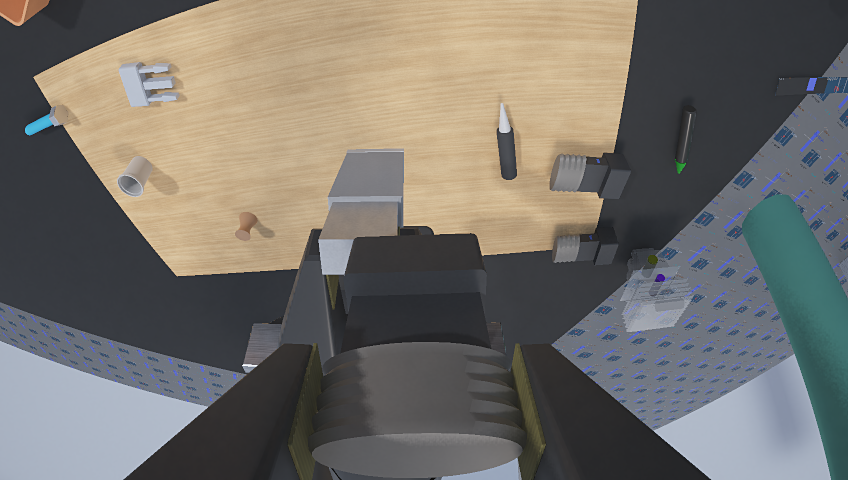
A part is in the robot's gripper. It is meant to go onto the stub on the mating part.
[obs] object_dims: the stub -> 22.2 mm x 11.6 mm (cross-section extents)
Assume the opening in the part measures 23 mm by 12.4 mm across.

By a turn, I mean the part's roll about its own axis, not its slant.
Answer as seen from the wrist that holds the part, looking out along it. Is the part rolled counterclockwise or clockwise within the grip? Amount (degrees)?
2° counterclockwise
